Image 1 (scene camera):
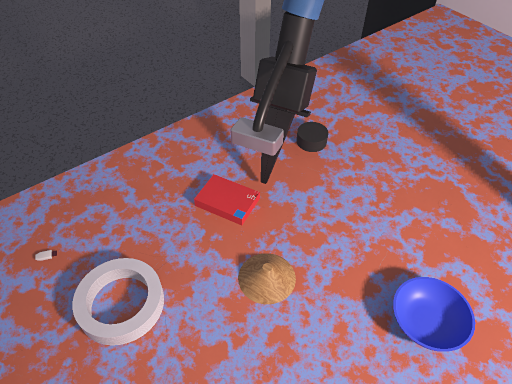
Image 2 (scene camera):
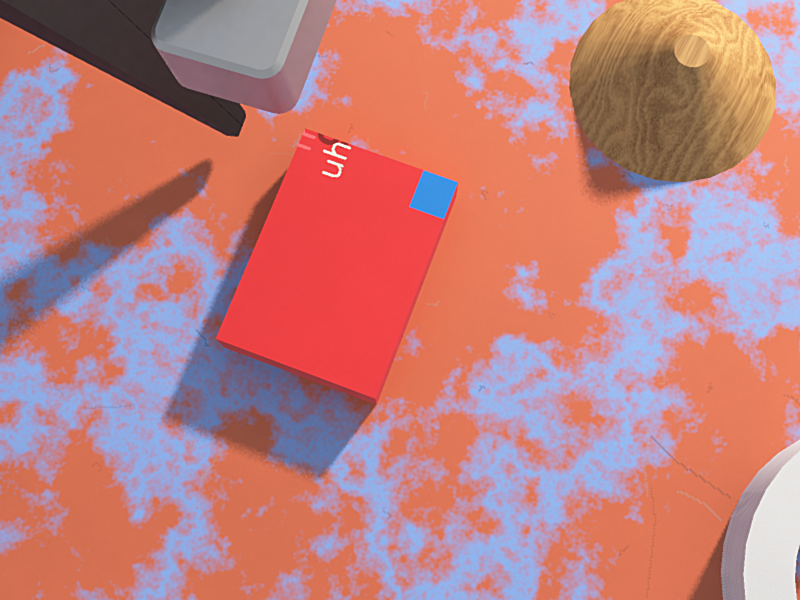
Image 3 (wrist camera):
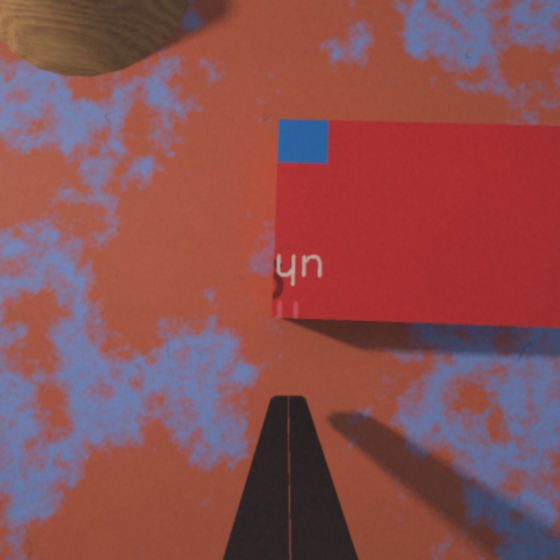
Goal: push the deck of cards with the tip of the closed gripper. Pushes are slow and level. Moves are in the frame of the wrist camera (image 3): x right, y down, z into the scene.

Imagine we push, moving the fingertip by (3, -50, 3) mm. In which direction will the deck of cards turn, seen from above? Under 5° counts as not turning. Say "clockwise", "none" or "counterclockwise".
clockwise
